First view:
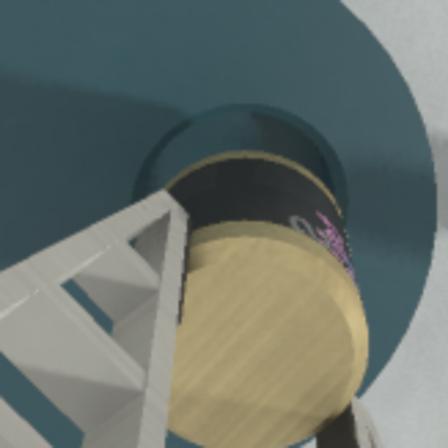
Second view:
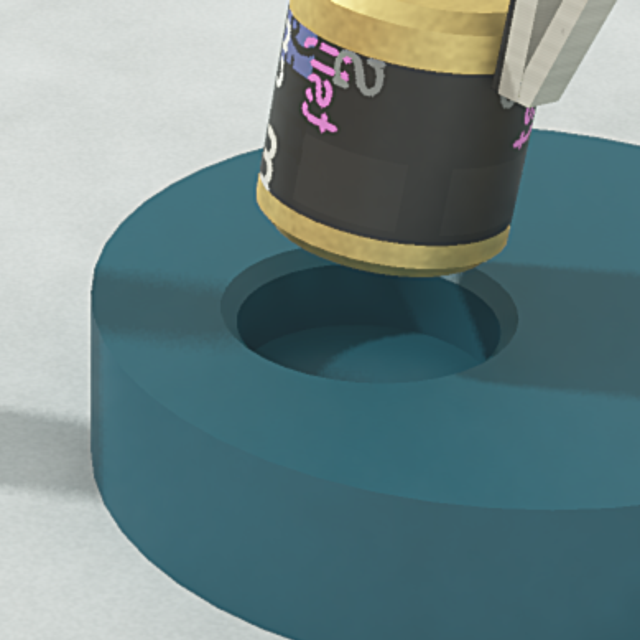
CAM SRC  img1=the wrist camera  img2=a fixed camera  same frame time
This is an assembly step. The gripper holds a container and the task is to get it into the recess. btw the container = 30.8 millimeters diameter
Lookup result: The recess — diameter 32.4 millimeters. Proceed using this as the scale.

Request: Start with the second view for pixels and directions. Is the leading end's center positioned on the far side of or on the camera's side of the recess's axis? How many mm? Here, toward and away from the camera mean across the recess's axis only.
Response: far side, 1 mm
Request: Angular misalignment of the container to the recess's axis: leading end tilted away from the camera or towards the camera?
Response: towards
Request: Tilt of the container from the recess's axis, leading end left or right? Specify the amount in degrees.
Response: left, 7°
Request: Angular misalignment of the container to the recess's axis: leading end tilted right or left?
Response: left
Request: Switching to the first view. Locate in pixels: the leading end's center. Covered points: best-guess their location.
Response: (245, 238)
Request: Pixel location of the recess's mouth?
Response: (241, 208)
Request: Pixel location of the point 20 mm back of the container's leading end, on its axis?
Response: (245, 304)
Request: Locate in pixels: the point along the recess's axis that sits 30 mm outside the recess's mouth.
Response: (270, 290)
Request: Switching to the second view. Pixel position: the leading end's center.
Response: (379, 228)
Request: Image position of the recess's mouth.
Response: (369, 309)
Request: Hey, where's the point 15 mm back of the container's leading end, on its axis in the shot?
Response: (401, 113)
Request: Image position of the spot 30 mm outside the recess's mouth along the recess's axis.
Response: (381, 83)
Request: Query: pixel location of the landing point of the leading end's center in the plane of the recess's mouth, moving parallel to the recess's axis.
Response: (375, 307)
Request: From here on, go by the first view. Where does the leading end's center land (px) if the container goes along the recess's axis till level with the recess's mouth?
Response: (236, 212)
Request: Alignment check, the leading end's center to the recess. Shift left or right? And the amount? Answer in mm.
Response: right, 1 mm
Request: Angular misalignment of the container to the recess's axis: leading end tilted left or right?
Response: right
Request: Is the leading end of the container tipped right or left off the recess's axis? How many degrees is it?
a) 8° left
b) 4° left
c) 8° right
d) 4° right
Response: c
